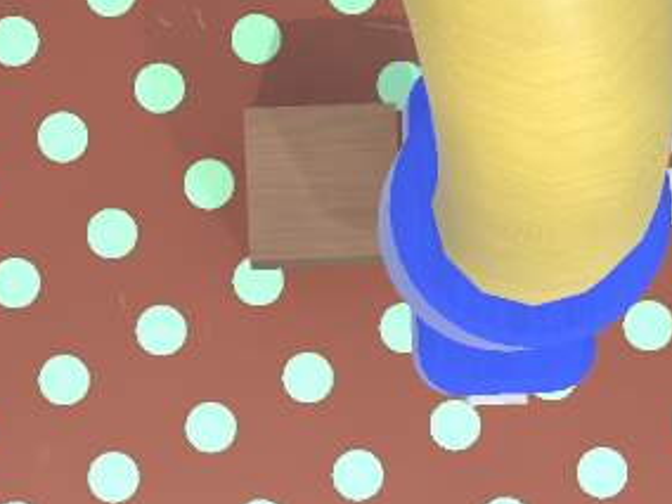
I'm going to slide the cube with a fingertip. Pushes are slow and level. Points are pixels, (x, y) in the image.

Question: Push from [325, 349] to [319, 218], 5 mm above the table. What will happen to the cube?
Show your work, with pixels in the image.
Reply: In the image, it goes mostly up.
The center of mass is at [320, 189]. Projected to the push's height, it's at [319, 195].
The push's line passes through the center of mass.
Pushing up, through the center of mass, slides it with almost no turn.
Answer: It slides along with almost no turn.
